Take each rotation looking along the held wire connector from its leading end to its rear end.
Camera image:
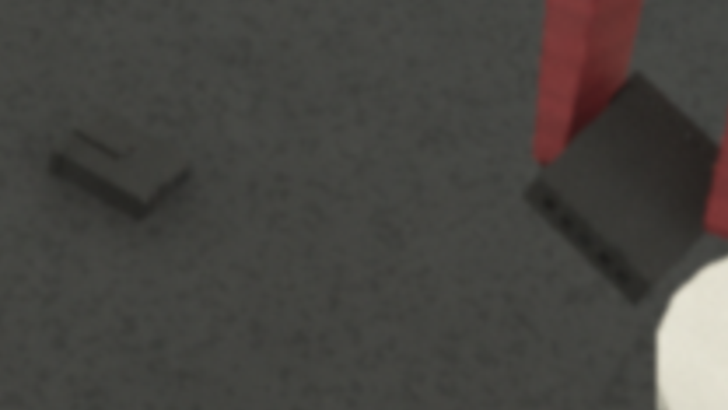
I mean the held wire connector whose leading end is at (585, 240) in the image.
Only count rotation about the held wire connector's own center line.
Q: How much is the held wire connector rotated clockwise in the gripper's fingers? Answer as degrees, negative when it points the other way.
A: 28
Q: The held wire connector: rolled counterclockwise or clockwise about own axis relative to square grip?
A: Clockwise
